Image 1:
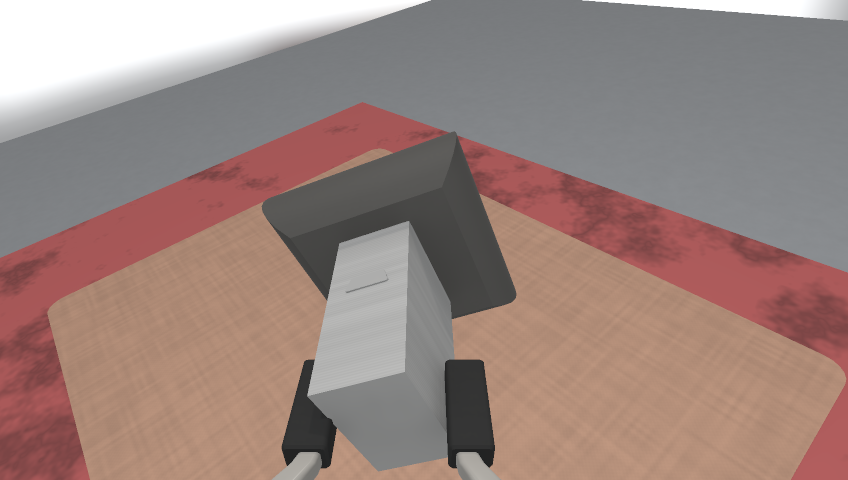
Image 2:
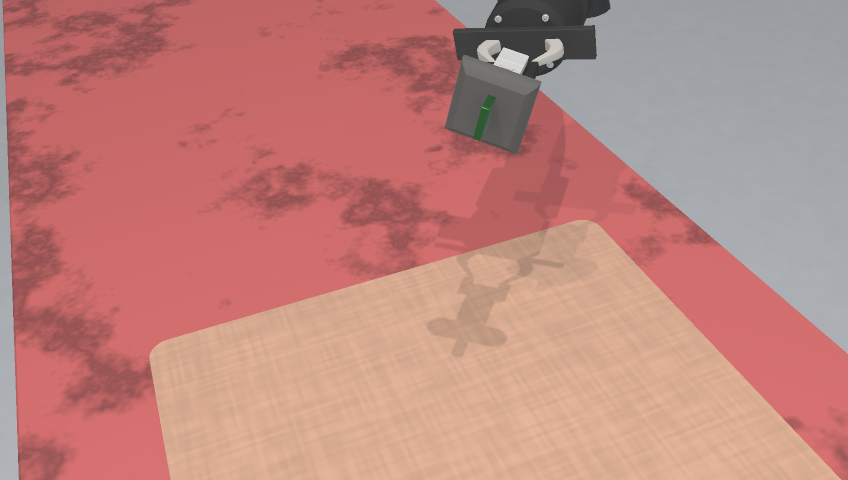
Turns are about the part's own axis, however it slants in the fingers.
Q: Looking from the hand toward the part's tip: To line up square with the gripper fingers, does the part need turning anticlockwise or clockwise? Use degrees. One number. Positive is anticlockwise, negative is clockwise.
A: -21

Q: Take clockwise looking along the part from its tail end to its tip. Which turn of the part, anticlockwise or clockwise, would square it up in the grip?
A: Clockwise

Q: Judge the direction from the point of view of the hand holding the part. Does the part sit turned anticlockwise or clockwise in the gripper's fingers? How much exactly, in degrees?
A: 21 degrees anticlockwise

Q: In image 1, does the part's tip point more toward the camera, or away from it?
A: Away

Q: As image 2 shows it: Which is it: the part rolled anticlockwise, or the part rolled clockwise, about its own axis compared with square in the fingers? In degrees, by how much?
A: 21 degrees clockwise
